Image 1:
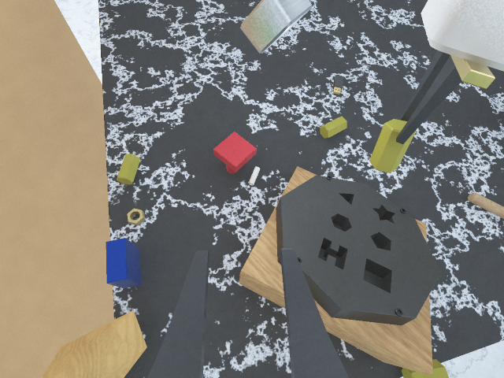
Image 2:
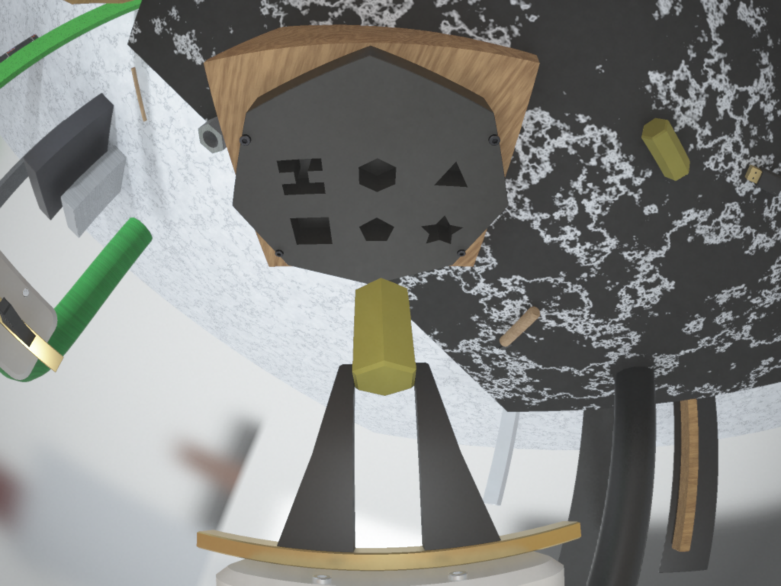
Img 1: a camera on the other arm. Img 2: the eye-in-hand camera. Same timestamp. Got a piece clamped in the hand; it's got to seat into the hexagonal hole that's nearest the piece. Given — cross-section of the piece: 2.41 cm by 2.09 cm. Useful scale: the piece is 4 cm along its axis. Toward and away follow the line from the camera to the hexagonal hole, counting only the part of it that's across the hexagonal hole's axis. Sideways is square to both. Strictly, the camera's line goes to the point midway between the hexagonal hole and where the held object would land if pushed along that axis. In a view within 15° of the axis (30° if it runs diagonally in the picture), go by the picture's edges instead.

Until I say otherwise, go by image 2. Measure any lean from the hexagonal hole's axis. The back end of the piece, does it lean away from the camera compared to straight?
No

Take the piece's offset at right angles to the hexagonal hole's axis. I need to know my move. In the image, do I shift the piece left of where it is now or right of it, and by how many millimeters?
Left of it, 1.5 mm

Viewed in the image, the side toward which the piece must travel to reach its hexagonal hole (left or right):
Left

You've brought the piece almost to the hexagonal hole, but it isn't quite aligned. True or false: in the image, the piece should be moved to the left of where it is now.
True
